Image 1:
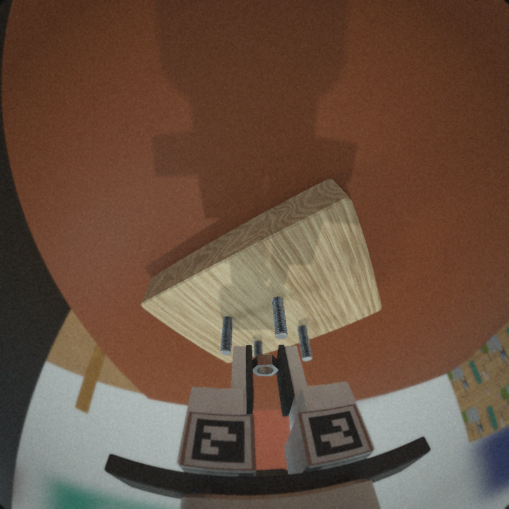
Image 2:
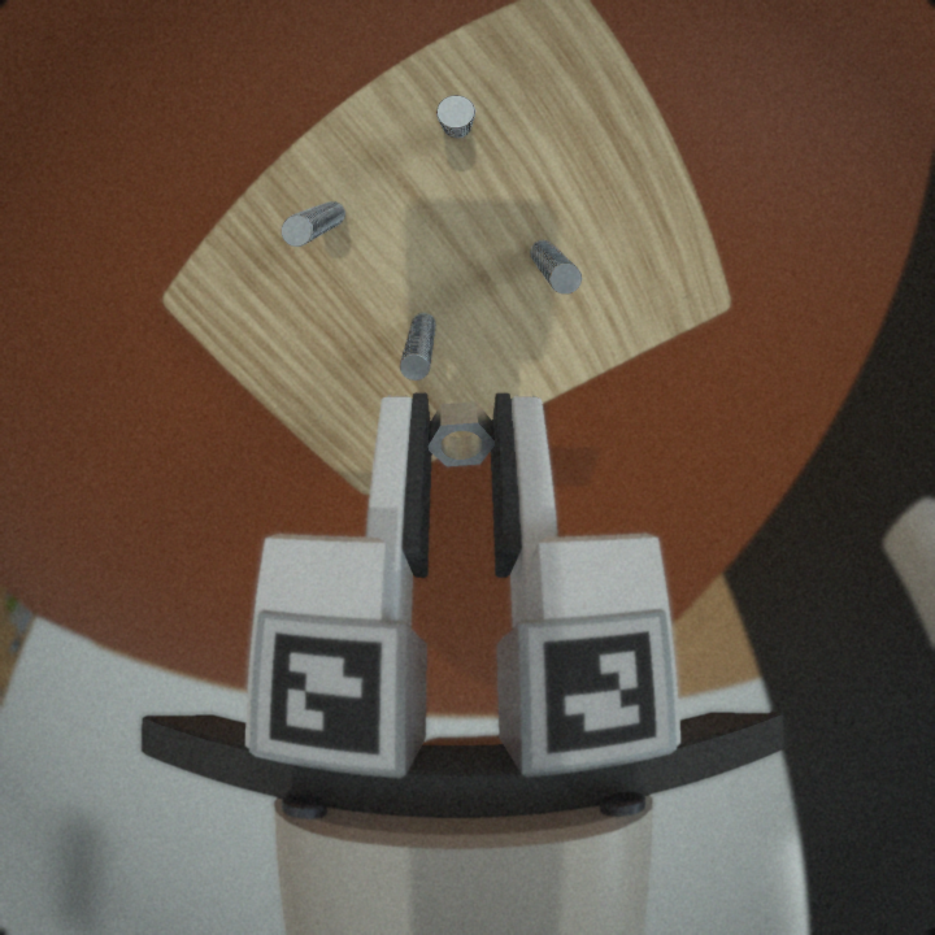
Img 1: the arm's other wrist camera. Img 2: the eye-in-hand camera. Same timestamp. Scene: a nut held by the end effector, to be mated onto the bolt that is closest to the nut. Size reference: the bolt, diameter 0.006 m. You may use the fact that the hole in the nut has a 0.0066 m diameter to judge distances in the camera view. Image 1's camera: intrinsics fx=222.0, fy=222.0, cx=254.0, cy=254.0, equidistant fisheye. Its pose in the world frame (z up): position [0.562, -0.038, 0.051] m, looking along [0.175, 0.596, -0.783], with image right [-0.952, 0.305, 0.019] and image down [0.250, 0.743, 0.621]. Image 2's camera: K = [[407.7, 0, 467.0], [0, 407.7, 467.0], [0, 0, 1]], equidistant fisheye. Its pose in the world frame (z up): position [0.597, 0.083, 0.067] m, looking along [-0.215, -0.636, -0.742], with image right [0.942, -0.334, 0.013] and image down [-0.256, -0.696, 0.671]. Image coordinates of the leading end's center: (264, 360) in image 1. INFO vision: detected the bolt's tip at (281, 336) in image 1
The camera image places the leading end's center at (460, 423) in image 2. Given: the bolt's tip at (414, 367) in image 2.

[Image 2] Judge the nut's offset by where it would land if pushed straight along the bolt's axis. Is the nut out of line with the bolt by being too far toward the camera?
No
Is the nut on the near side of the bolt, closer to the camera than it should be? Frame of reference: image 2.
No
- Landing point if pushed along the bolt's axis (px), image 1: (263, 332)
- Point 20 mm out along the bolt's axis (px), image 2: (402, 431)
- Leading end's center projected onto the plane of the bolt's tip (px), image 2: (460, 382)
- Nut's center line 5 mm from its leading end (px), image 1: (265, 370)
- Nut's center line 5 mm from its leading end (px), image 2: (461, 445)
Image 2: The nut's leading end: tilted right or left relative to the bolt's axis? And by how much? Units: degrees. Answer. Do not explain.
Left, 3.0°
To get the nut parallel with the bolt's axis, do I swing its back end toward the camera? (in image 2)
Yes
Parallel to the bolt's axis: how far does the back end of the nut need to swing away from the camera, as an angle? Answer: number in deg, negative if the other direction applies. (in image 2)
-7.6
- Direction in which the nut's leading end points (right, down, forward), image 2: [-0.05, -0.77, 0.64]
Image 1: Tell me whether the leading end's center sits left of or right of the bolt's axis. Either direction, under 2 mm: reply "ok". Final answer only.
Left
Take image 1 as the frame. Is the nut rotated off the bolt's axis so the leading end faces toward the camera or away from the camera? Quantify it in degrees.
Away, 8.1°
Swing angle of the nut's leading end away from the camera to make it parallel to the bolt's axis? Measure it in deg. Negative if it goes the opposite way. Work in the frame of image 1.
-8.1
